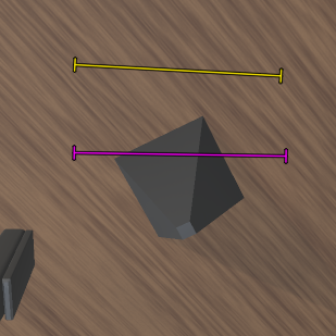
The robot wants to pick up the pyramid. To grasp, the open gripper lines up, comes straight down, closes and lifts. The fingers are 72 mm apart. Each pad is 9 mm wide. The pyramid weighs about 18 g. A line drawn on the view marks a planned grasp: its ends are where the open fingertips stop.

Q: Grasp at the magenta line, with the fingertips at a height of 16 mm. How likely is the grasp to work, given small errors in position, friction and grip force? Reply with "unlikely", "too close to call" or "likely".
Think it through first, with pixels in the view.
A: Open fingertips: (74, 152) and (286, 156)
Way in: clear.
The fingers overlap it by 7 mm from their tips.
They meet a corner or a slope.
That's too steep for friction to hold.
Answer: unlikely
